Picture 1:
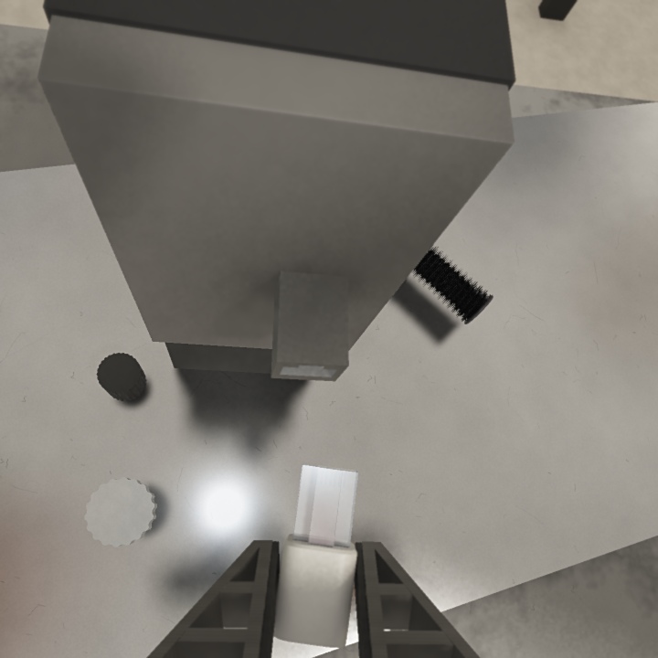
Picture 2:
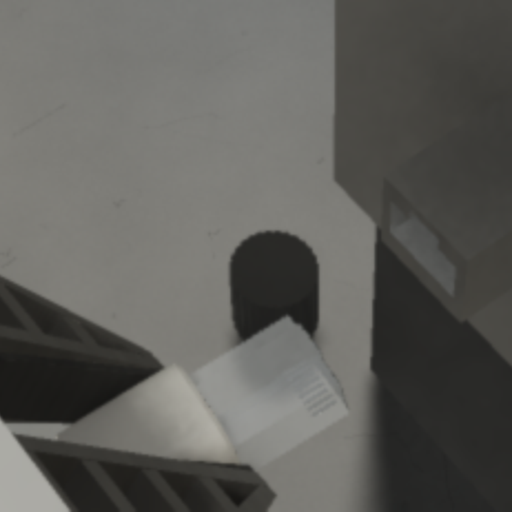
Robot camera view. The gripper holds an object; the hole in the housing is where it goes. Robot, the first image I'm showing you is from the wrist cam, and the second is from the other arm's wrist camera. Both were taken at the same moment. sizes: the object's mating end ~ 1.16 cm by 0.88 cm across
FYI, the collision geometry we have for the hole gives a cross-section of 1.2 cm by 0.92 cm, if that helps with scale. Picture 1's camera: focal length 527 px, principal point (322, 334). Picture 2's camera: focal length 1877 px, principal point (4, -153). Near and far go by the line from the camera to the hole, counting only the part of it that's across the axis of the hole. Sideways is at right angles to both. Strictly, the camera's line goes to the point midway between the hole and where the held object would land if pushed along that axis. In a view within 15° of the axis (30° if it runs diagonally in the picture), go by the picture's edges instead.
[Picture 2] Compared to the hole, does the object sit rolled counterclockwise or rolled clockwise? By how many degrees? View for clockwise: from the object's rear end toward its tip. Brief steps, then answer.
Across its tip, its midline runs from (294, 330) to (345, 397)
Matched to the hole, that would run from (293, 326) to (346, 401)
So it's rolled about 9° counterclockwise
Answer: counterclockwise, 9°
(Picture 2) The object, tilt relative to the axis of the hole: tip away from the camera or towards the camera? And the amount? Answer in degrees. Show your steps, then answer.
If it were straight, the object would be seen about 72° from end-on
It's seen about 81° from end-on
Its rear end leans 81 - 72 = 9° away from the camera, so its tip points towards the camera
Answer: towards, 9°
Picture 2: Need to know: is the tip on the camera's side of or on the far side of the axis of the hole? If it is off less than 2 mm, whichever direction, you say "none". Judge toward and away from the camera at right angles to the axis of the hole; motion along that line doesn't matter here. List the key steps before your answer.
Picture 2: tip at (319, 363), hole at (422, 249)
Picture 1: tip at (330, 467), hole at (308, 372)
Let g be the gap along the axis, d the offset away from picture 2's camera, and s the offset downward in picture 2
s ≈ 4.3 mm
In picture 2 it looks 18.1 mm out along the axis: 0.93 g + 0.37 d = 18.1
In picture 1 it looks 5.2 mm across the axis (right is positive): -0.53 d + 0.85 s = 5.2
Solving: g = 20.6 mm, d = -2.9 mm
Answer: camera's side
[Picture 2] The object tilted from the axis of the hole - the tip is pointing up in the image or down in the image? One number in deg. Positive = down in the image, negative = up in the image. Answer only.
3
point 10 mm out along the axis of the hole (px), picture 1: (307, 416)
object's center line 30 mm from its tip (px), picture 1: (310, 620)
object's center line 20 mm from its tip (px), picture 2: (178, 448)
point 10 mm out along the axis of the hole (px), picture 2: (360, 290)
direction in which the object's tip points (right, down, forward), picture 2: [0.87, -0.47, 0.15]
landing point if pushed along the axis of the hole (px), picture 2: (450, 274)
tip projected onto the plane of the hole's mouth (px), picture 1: (331, 372)
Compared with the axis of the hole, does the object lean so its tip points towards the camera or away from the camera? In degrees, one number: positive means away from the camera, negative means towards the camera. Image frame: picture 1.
-6
